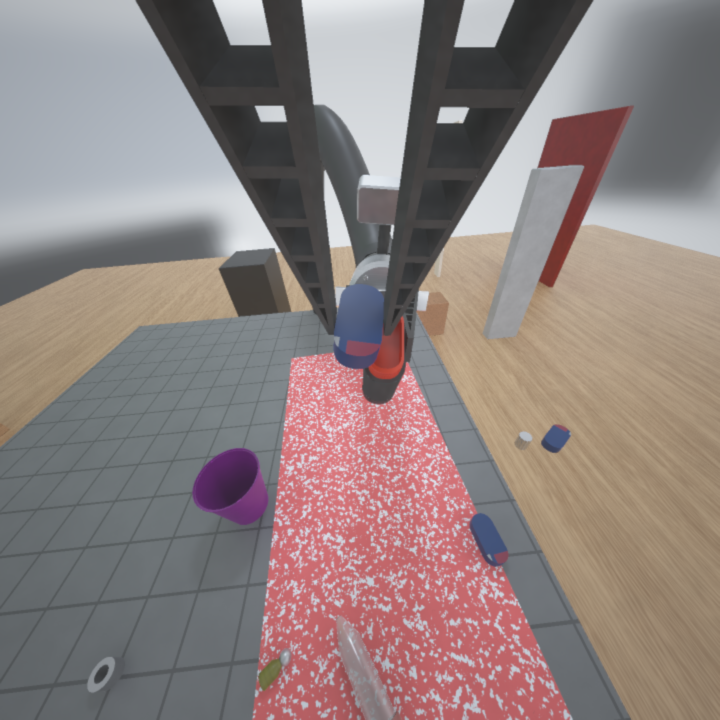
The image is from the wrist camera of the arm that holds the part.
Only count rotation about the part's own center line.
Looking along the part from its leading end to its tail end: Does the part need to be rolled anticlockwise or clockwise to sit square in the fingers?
clockwise
